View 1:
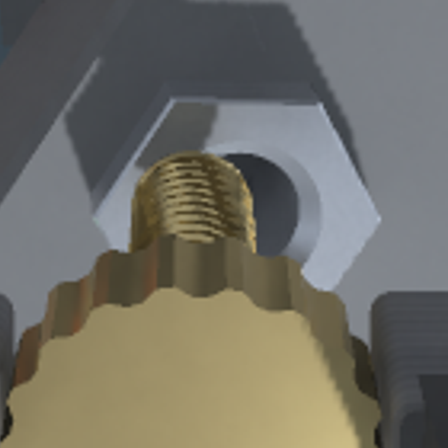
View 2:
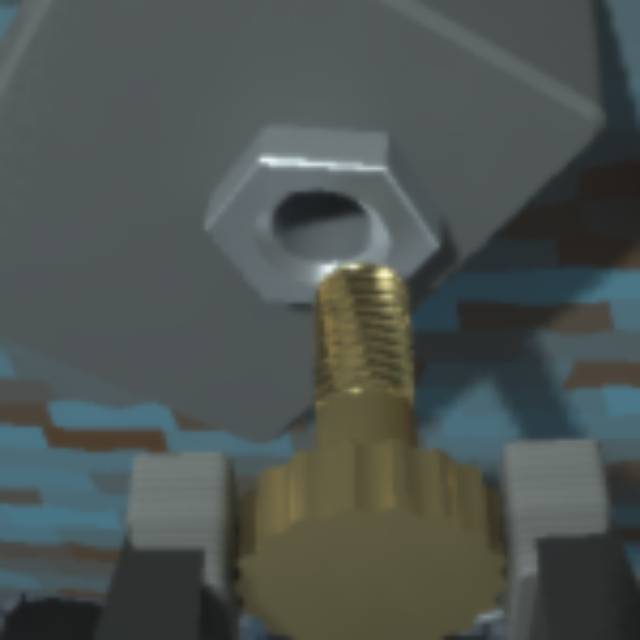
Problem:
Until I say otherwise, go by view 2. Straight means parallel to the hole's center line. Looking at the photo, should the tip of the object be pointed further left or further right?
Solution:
It should be pointed further right.
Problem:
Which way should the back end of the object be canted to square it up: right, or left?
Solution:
It should be canted left.
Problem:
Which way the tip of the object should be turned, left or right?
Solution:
It should be turned to the right.
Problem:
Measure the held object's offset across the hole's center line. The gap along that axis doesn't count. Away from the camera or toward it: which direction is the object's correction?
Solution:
Toward the camera.
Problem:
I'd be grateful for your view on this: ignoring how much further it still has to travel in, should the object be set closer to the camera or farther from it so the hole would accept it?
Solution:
closer
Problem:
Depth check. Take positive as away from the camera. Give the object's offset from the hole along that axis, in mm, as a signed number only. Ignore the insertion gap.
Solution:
+3.6
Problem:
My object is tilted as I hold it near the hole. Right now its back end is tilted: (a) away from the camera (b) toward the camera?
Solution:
b
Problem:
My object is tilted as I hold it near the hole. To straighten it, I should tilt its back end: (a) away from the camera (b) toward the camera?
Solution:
a
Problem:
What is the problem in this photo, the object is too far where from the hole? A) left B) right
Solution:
B
